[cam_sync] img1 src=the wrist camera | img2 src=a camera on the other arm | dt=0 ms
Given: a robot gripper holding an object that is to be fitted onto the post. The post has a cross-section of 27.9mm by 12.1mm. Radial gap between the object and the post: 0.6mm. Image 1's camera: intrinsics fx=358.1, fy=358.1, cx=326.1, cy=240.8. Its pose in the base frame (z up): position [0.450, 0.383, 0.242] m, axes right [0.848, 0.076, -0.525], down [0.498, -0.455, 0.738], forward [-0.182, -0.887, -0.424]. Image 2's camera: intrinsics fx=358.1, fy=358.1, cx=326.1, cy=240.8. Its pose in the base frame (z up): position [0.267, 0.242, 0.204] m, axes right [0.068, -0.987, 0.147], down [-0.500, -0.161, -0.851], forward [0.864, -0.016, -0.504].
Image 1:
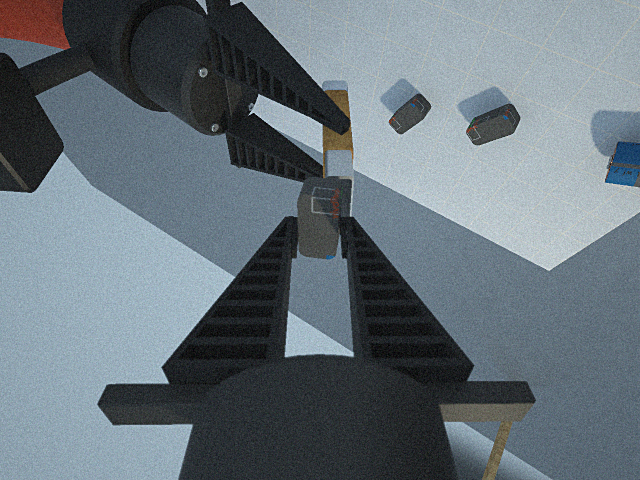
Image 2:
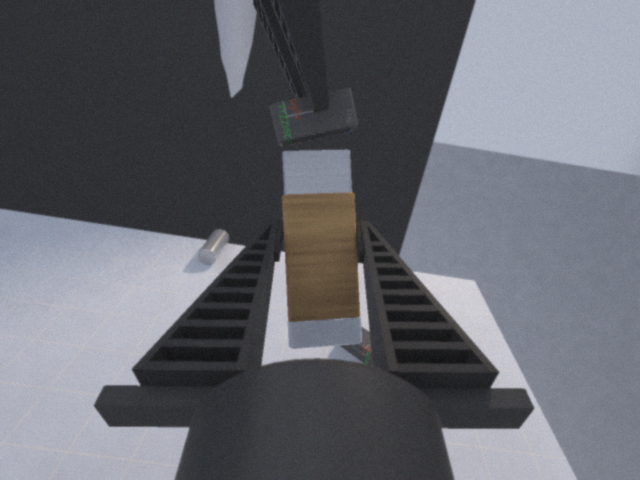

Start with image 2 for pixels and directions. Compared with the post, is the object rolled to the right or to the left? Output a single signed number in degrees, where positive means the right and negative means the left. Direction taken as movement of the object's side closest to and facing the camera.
-1
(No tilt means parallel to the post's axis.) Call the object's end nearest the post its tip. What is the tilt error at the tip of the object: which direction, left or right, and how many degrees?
Right, 10°
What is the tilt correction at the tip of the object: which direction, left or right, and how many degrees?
Left, 10°
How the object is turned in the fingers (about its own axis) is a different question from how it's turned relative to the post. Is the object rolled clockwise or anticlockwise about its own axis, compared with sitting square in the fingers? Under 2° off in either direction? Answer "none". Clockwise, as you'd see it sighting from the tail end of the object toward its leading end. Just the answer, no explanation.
none
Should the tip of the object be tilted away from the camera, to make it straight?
No
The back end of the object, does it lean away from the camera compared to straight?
No
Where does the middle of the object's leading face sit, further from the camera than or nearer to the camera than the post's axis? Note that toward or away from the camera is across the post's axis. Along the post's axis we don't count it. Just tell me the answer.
Nearer
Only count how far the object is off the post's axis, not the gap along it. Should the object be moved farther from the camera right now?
Yes
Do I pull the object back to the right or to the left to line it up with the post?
left
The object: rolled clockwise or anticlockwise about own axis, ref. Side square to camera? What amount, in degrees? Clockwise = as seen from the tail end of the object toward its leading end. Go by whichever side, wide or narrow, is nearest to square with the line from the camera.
Anticlockwise, 6°
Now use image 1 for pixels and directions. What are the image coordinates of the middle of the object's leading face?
(322, 209)
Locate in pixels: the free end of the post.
(339, 200)
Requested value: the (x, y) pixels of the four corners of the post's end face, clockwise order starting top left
(325, 176), (354, 175), (351, 221), (325, 221)
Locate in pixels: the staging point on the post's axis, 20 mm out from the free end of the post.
(340, 234)
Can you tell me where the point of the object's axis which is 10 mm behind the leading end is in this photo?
(319, 223)
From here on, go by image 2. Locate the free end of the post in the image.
(315, 154)
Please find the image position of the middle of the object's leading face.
(317, 136)
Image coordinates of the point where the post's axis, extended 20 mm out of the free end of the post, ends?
(313, 107)
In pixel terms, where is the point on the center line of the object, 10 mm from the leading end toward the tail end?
(312, 111)
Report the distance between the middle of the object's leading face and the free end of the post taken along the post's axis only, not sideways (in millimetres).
5 mm
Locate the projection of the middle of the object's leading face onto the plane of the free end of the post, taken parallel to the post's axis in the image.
(318, 149)
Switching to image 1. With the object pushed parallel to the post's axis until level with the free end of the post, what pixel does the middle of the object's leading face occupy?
(322, 201)
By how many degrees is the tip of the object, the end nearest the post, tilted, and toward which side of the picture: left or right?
8° to the right
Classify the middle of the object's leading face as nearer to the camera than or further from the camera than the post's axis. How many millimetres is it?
0 mm
